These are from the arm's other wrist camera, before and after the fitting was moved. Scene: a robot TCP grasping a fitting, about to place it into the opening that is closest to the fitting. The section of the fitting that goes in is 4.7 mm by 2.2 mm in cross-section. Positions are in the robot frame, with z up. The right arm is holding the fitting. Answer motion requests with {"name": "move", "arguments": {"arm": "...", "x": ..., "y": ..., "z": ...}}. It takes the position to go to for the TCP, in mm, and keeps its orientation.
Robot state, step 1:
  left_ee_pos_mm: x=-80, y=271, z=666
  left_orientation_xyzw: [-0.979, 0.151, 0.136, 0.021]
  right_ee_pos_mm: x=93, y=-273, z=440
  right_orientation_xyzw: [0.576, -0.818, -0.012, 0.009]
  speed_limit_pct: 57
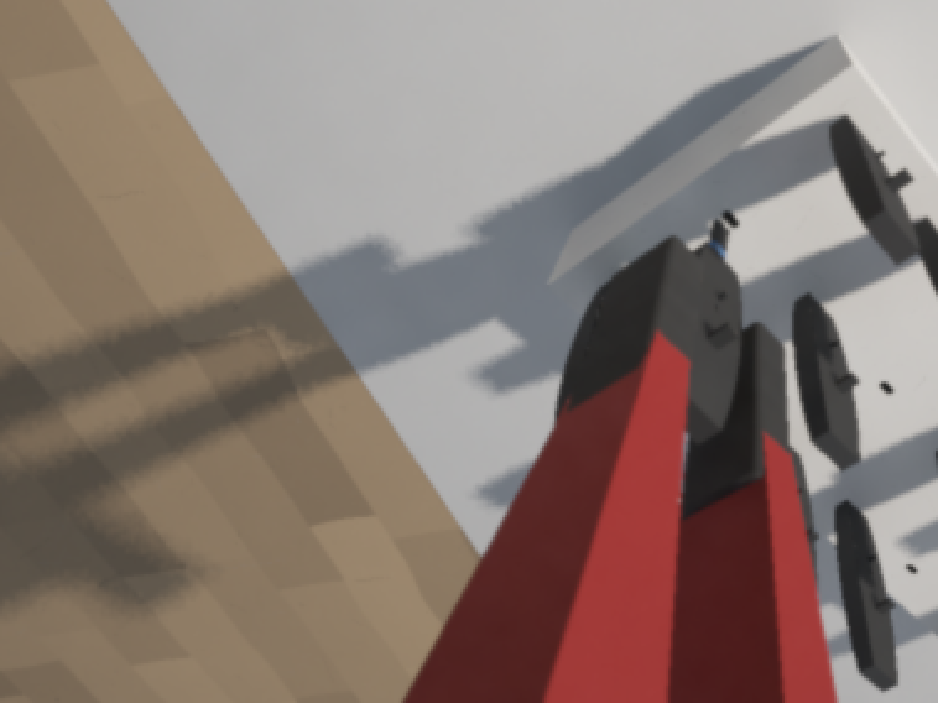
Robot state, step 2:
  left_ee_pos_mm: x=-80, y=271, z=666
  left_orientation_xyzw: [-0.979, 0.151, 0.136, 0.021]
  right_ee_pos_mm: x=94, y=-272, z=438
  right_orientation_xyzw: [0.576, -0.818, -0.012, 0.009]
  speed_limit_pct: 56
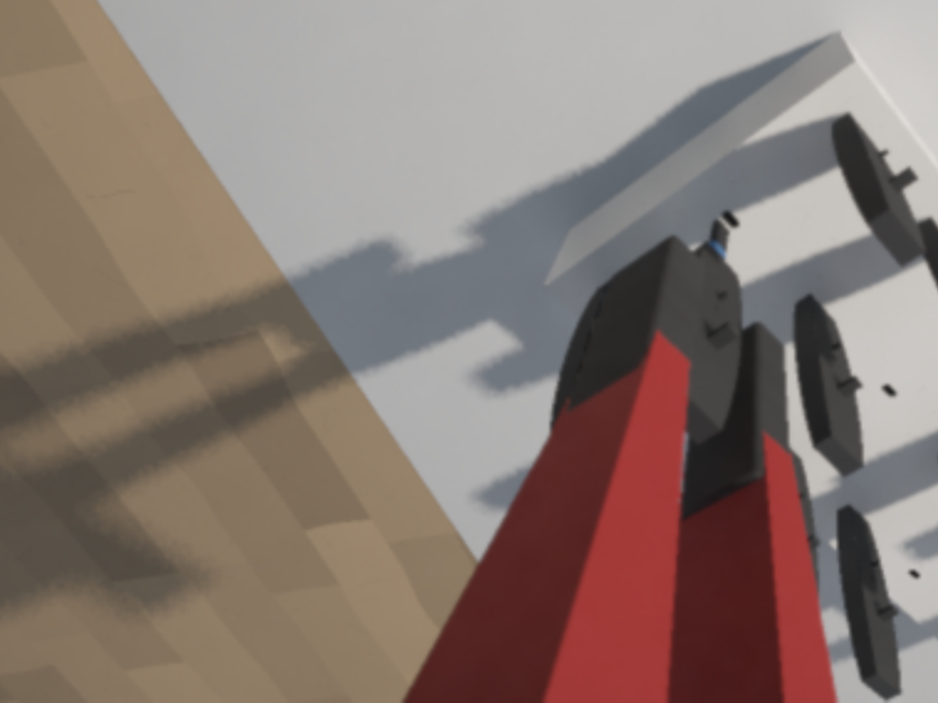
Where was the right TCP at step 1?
x=93, y=-273, z=440
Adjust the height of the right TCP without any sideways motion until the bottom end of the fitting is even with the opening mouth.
{"name": "move", "arguments": {"arm": "right", "x": 94, "y": -272, "z": 438}}
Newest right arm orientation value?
[0.576, -0.818, -0.012, 0.009]
